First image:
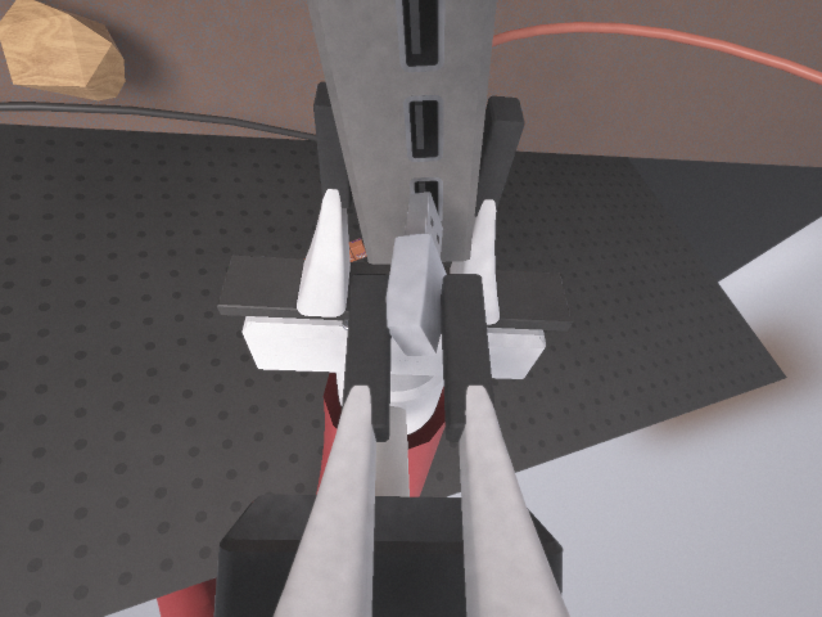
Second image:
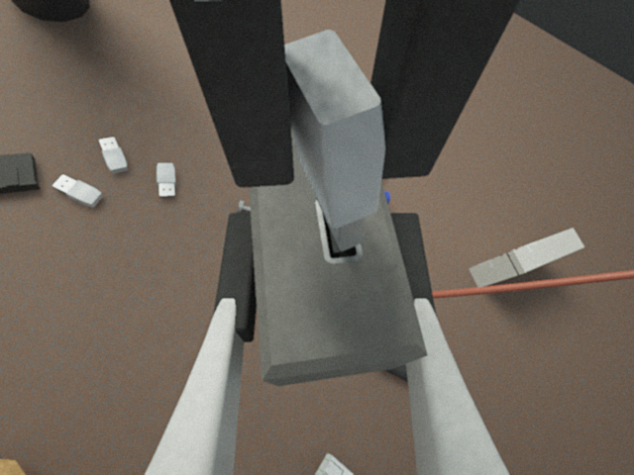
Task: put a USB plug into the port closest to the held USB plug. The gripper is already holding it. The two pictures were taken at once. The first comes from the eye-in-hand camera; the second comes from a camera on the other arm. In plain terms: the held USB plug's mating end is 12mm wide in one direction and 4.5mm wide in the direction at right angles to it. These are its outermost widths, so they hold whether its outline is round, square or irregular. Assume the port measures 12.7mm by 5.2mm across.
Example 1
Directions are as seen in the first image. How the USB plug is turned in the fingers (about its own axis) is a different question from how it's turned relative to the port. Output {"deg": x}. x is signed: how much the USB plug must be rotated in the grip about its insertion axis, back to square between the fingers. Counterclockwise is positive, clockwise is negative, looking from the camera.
{"deg": -17}
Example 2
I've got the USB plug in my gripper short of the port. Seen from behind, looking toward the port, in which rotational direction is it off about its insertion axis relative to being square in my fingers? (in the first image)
Counter-clockwise
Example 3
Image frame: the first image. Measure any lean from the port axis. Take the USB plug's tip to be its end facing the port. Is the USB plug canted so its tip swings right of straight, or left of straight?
Right
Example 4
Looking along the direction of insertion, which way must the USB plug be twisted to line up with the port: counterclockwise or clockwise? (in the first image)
clockwise
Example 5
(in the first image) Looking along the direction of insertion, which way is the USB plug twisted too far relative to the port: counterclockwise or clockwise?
counterclockwise
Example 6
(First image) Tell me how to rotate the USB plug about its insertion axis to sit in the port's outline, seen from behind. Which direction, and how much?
Clockwise, 14 degrees
